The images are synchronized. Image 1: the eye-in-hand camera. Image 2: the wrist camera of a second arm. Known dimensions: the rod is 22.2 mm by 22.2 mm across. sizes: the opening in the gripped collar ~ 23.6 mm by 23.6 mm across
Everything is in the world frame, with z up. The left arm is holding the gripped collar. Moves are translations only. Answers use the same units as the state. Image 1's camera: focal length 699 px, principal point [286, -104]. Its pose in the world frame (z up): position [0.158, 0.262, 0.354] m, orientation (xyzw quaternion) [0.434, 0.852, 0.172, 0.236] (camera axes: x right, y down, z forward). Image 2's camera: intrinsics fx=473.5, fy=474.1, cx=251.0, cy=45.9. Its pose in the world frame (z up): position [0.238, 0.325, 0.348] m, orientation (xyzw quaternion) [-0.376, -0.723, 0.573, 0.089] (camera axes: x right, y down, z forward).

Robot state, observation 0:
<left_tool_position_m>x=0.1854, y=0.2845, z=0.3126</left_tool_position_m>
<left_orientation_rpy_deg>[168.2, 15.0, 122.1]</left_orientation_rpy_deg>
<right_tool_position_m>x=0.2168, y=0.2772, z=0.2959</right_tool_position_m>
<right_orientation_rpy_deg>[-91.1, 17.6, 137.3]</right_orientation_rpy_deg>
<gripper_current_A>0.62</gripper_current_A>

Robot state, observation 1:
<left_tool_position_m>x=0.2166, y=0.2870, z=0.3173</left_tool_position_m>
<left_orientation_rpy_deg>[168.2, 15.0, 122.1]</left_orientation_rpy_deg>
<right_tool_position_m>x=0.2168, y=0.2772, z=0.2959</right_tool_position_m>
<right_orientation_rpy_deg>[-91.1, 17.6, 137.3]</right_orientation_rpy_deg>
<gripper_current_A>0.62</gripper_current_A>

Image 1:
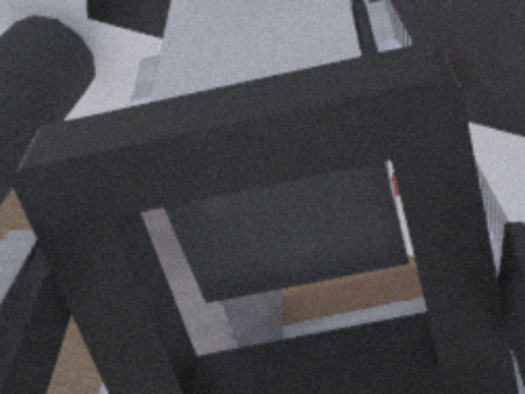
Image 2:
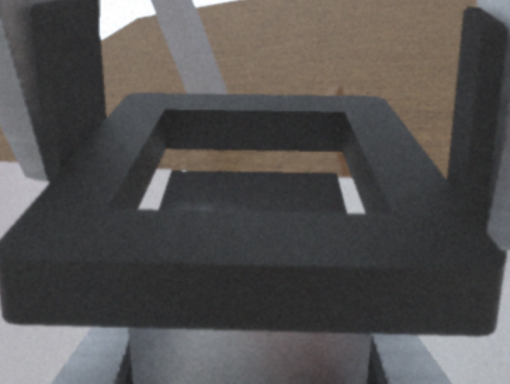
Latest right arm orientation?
[-91.1, 17.6, 137.3]

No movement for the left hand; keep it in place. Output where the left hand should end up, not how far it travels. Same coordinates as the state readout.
x=0.2166, y=0.2870, z=0.3173
